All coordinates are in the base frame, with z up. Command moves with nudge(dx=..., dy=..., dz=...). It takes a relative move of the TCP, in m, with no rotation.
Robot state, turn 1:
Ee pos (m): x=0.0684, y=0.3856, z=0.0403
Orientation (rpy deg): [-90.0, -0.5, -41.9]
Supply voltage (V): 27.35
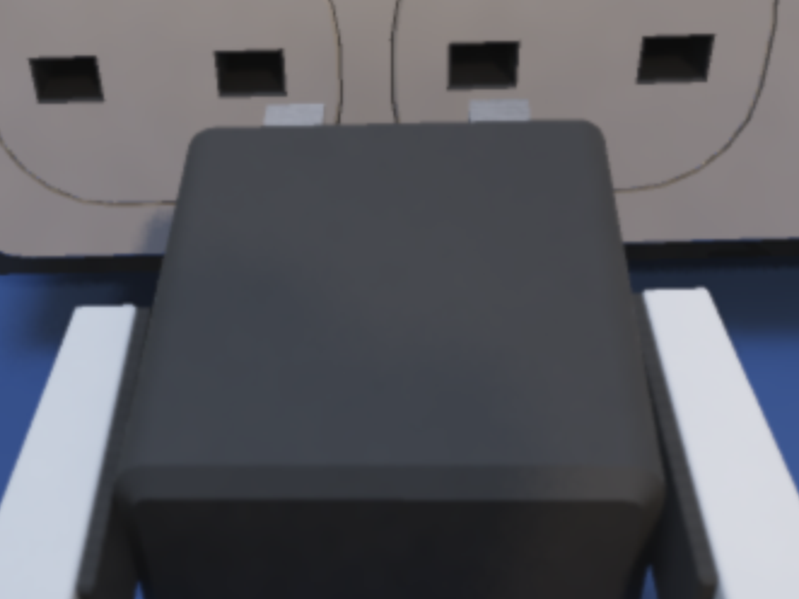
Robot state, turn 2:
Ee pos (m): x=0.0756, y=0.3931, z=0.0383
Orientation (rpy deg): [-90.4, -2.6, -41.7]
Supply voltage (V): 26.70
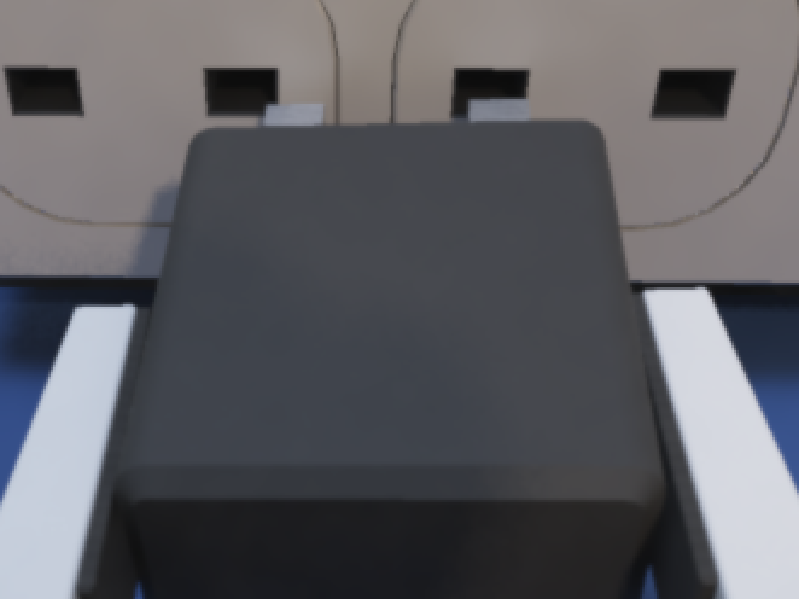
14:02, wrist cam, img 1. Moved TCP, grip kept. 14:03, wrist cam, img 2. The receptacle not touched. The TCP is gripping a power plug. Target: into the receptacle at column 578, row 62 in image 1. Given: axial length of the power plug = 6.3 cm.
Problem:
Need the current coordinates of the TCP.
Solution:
x=0.0756, y=0.3931, z=0.0383
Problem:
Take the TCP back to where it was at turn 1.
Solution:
nudge(dx=-0.0072, dy=-0.0075, dz=0.0020)
